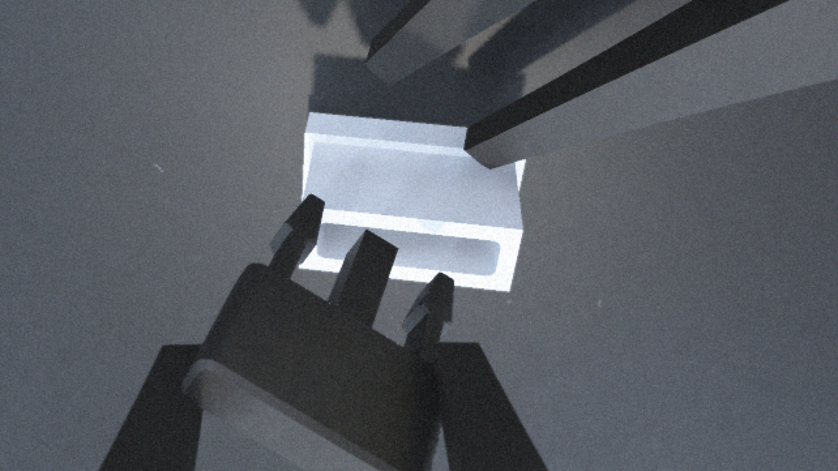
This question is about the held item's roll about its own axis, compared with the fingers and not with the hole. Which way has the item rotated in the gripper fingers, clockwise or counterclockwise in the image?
Clockwise
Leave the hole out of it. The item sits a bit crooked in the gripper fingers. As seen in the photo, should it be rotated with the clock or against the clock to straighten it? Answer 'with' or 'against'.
against
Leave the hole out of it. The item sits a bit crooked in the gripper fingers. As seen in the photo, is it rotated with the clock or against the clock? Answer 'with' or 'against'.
with
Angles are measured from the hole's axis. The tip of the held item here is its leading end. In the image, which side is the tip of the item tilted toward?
Right
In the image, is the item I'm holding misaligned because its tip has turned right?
Yes
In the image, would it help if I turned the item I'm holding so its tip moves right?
No
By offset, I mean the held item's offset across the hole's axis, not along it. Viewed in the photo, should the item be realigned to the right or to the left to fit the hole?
Right
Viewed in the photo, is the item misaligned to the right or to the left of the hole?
Left
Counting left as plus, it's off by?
6.2 mm
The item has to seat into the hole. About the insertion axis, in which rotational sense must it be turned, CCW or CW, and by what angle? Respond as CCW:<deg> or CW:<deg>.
CCW:24
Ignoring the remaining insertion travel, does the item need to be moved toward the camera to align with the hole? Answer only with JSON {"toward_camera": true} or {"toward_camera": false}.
{"toward_camera": false}
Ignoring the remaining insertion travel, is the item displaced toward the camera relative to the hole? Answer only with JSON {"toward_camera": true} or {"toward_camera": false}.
{"toward_camera": true}
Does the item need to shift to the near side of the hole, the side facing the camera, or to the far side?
far
